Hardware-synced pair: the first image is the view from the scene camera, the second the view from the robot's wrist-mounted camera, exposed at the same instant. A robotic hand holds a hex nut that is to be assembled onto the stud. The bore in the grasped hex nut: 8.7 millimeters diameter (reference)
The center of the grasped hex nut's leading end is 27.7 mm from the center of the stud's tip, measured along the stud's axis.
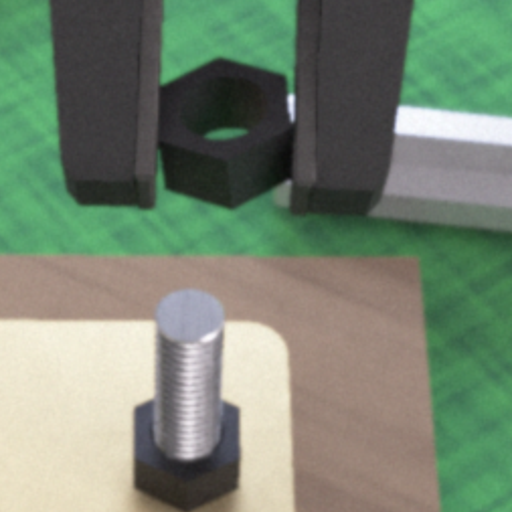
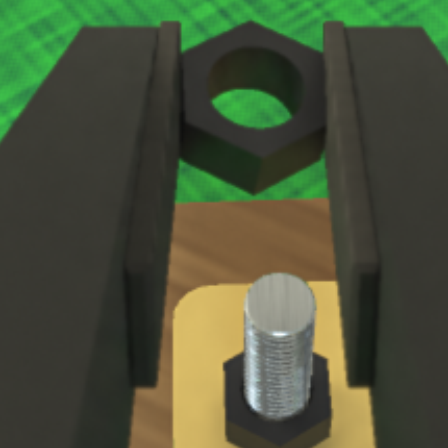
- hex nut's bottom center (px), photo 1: (228, 159)
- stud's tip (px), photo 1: (190, 315)
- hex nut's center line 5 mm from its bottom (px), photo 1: (224, 121)
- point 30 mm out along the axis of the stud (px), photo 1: (195, 118)
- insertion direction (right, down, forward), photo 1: [-0.02, 0.54, 0.84]
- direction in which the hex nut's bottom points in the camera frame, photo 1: [0.09, 0.59, 0.80]
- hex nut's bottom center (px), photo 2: (247, 128)
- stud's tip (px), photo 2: (280, 302)
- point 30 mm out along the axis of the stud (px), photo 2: (285, 141)
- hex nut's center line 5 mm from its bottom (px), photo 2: (253, 97)
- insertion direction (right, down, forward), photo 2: [0.00, 0.60, 0.80]
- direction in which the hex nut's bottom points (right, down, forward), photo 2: [-0.11, 0.55, 0.83]
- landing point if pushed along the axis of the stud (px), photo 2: (248, 277)
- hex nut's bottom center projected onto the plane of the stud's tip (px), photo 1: (220, 338)
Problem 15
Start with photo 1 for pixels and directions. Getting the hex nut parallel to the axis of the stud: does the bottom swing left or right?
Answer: left
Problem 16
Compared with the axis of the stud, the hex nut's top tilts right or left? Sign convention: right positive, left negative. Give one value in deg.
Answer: -6
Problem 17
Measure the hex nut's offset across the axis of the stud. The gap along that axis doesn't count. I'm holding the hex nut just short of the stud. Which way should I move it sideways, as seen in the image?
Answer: Left.
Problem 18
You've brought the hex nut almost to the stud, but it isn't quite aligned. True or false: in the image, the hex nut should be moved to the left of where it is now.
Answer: True
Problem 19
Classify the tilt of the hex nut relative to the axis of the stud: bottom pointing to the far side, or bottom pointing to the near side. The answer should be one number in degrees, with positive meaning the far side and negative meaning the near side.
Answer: -3
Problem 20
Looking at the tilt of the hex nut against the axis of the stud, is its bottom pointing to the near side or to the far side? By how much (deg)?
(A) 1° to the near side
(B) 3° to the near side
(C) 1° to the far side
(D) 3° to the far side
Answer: B
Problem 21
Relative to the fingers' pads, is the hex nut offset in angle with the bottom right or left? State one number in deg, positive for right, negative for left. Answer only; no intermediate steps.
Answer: 6
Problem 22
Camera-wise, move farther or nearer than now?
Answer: Farther
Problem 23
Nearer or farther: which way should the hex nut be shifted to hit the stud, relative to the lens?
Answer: Farther
